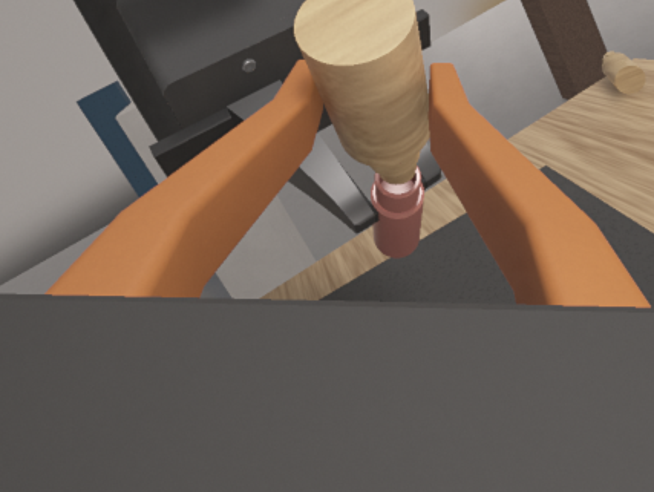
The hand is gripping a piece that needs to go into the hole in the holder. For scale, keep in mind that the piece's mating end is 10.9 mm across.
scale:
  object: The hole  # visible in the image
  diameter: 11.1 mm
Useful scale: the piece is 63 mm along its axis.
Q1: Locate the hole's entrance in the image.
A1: (397, 176)

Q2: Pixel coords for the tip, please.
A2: (397, 168)

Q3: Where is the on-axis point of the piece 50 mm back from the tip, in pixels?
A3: (366, 58)

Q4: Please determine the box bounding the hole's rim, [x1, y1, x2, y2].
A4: [378, 159, 416, 193]

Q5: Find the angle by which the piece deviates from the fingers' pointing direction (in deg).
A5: 66 degrees

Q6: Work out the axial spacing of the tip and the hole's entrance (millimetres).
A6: 4.6 mm

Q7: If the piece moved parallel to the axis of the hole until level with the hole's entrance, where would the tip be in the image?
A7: (397, 176)

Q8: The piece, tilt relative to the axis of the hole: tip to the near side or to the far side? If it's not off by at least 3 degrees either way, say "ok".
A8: ok

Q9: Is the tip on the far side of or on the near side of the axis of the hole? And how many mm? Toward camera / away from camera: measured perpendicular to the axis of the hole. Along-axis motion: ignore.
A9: far side, 0.1 mm

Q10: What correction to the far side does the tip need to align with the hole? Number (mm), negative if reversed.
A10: -0.1

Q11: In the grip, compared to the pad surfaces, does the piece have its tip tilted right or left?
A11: right

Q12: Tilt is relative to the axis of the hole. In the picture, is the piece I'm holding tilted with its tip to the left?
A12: No
